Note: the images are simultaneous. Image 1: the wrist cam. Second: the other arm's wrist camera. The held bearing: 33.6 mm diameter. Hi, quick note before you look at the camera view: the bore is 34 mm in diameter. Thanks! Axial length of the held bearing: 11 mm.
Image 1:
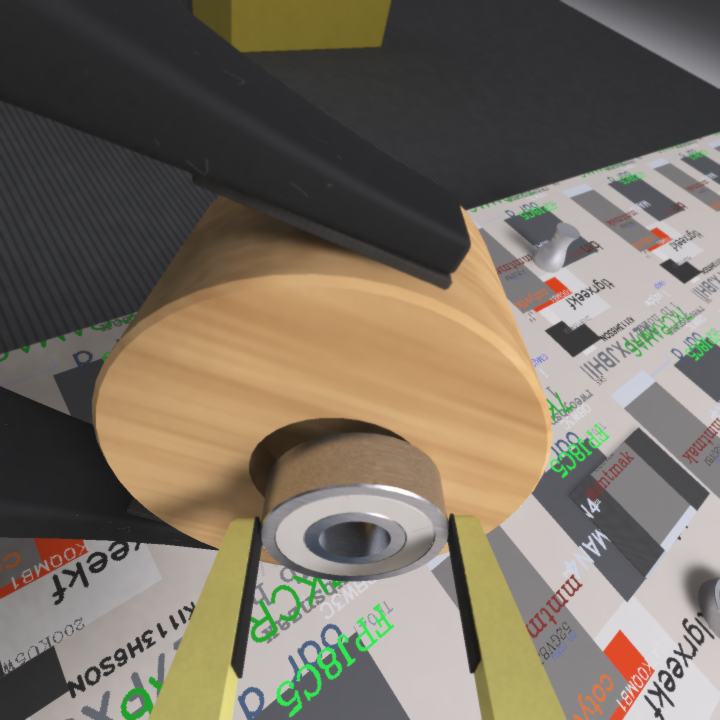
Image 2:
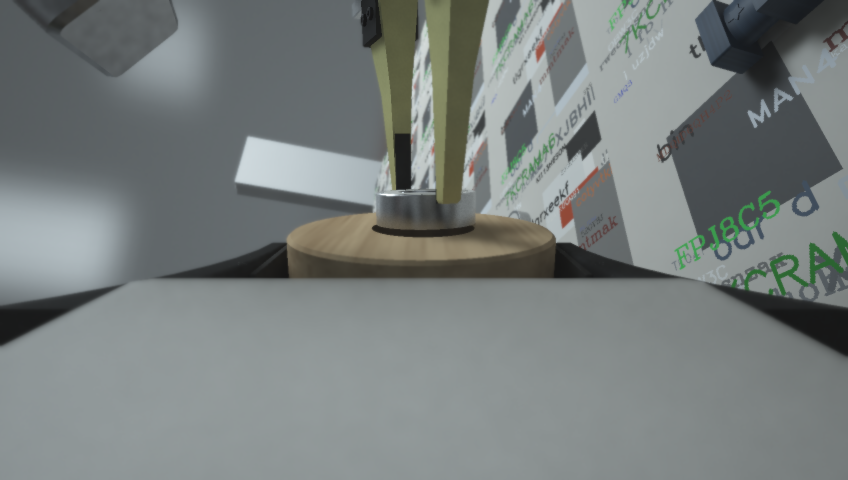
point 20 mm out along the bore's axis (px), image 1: [329, 582]
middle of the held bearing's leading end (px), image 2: [425, 222]
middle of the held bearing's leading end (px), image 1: [354, 488]
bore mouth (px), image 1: [337, 477]
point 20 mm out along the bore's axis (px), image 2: [423, 166]
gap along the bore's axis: 0.09 cm

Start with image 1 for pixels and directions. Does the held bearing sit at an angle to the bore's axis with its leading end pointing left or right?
left

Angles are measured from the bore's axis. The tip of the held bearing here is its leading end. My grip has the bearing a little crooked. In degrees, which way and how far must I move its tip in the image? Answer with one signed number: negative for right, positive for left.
-2°
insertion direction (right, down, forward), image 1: [0.02, -0.65, 0.76]
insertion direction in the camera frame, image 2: [0.00, 0.98, 0.20]
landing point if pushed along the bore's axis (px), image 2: [425, 225]
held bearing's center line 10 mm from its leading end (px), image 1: [355, 537]
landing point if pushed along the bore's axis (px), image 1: [354, 484]
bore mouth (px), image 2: [423, 227]

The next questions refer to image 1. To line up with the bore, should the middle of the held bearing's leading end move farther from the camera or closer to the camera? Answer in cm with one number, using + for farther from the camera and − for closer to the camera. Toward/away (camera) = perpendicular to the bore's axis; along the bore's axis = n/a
-0.23

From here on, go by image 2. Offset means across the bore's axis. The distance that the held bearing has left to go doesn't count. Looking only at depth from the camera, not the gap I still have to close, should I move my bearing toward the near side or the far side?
Toward the near side.
